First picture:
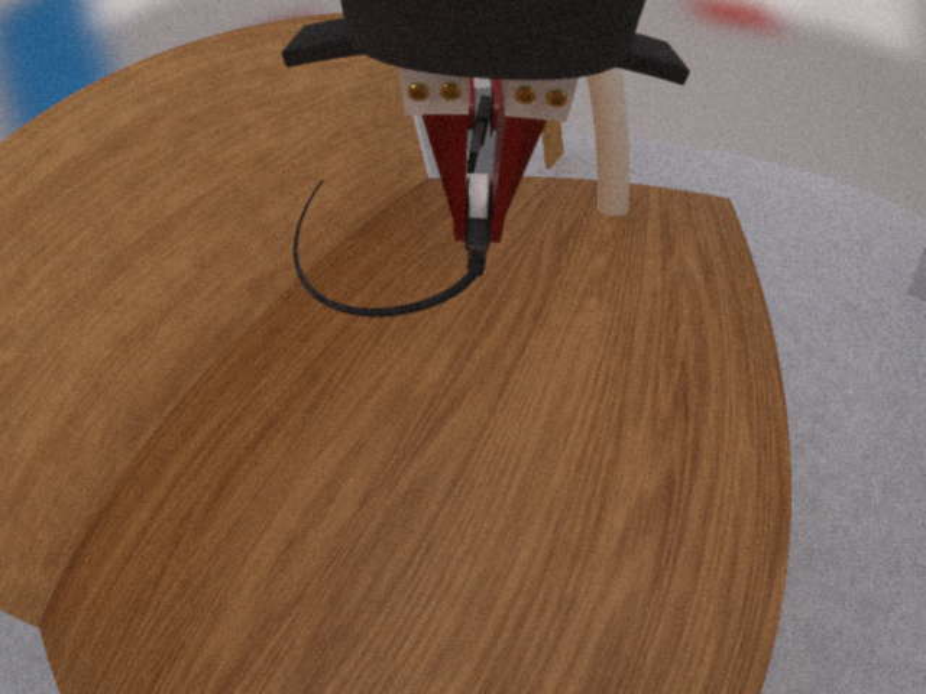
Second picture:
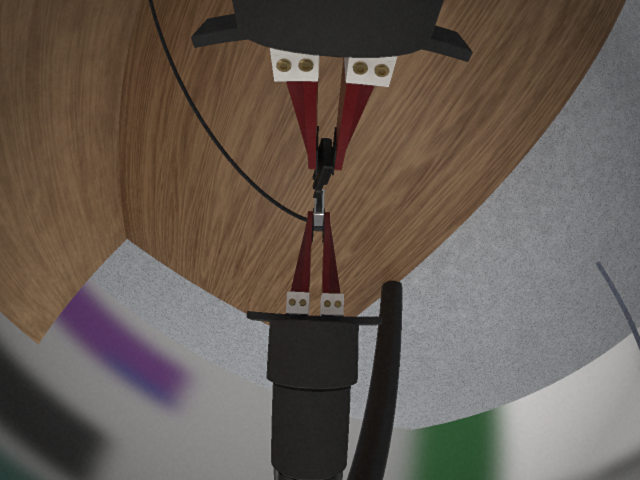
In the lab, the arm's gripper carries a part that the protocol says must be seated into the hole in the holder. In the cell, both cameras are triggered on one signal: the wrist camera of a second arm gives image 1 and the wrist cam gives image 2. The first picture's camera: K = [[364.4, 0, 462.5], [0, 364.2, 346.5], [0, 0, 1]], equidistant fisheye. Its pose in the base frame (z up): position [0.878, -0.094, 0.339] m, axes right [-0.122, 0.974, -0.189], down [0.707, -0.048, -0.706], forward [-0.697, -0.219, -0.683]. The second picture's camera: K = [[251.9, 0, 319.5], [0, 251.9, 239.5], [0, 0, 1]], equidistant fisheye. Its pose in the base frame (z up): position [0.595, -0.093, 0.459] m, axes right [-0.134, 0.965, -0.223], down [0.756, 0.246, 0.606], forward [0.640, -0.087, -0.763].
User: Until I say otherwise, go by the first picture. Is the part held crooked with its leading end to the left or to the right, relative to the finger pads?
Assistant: Left
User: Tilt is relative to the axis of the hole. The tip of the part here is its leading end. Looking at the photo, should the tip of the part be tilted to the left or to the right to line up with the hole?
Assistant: To the right.
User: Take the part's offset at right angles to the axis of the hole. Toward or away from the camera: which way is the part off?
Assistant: Away from the camera
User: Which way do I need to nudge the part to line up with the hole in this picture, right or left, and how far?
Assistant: Right, 4 mm
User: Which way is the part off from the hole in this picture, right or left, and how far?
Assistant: Left, 4 mm
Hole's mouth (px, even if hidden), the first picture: (478, 189)
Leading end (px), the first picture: (471, 163)
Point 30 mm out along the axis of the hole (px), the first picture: (478, 147)
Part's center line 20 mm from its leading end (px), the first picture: (477, 138)
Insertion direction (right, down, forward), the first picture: [-0.03, 0.97, -0.23]
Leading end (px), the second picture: (315, 187)
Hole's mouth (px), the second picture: (319, 201)
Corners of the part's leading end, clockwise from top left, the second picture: (312, 177), (317, 177), (318, 198), (313, 198)
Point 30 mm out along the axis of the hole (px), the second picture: (320, 182)
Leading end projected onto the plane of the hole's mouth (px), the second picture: (315, 199)
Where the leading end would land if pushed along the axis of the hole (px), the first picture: (470, 191)
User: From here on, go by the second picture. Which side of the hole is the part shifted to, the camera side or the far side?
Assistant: The far side, 2 mm.
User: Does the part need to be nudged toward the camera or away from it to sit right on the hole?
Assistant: Toward it
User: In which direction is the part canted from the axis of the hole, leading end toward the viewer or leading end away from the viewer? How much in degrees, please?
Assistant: 0°
